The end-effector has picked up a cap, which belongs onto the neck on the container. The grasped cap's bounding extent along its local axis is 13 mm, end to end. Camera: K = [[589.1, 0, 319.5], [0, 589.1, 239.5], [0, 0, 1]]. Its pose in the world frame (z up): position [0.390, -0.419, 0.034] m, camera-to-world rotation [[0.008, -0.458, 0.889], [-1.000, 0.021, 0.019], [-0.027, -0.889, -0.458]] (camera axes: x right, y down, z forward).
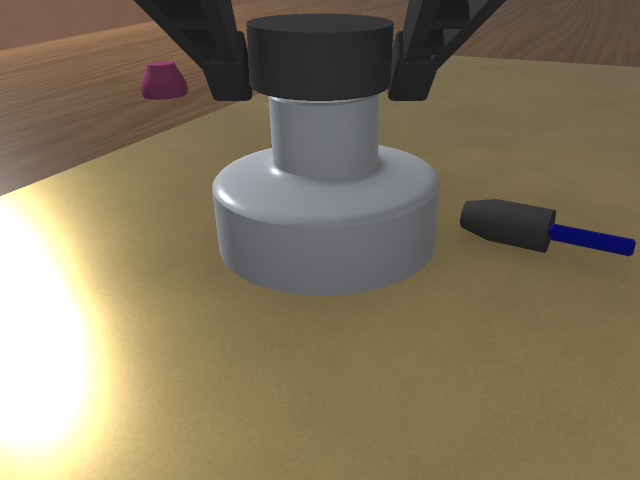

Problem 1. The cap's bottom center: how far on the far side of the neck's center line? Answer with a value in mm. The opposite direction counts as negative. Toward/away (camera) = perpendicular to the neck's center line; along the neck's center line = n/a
-1

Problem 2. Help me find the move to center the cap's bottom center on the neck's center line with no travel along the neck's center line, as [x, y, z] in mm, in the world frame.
[1.2, -0.8, 0.0]

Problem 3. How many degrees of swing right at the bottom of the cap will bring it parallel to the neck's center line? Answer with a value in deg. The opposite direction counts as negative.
1.6

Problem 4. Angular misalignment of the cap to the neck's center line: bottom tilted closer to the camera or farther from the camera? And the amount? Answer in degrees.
0.0°

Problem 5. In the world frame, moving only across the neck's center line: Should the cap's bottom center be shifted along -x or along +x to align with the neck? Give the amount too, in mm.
+x, 1 mm

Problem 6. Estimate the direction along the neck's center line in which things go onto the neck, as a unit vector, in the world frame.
[0.00, 0.00, -1.00]

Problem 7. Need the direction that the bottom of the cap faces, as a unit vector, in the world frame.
[0.00, 0.03, -1.00]
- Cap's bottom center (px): (320, 84)
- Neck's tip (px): (323, 89)
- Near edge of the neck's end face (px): (324, 102)
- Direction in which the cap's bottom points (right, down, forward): [0.00, 0.89, 0.46]
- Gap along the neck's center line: 2 mm
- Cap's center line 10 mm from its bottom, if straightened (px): (318, 37)
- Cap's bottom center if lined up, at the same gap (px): (323, 82)
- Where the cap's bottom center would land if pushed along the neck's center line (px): (320, 90)
